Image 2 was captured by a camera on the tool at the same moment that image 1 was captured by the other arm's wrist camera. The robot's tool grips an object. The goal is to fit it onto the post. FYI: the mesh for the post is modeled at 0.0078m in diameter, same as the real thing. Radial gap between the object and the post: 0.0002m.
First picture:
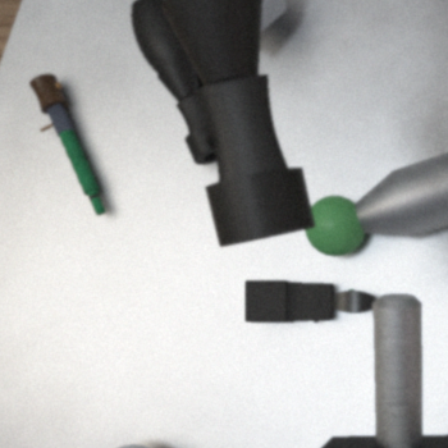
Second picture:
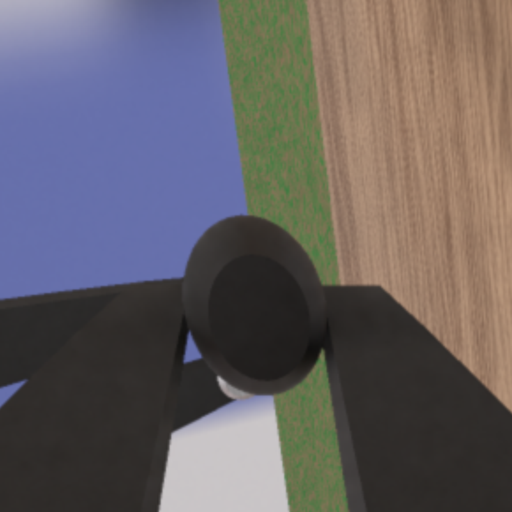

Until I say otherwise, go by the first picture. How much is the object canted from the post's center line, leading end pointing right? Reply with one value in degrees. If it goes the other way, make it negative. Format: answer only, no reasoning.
+11
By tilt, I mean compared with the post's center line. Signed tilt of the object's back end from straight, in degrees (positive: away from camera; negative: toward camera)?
+6°
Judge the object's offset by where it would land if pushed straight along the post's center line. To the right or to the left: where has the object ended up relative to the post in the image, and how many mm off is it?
To the left, 20 mm
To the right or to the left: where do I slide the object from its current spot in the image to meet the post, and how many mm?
To the right, 20 mm
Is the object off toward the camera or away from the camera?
away from the camera
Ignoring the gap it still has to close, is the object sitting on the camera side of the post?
No
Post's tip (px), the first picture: (397, 296)
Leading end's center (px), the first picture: (268, 237)
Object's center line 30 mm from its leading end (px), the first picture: (224, 48)
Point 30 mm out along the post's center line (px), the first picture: (394, 96)
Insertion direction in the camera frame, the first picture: [0.01, 0.97, 0.24]
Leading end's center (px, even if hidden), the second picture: (242, 270)
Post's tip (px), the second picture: (241, 380)
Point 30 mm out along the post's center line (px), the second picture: (238, 459)
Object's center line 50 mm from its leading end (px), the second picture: (253, 300)
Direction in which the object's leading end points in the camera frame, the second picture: [-0.05, 0.03, 1.00]
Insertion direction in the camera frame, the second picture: [-0.01, -0.18, 0.98]
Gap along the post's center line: 9 mm
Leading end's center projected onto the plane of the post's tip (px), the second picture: (243, 256)
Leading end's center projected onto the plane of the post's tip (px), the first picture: (270, 290)
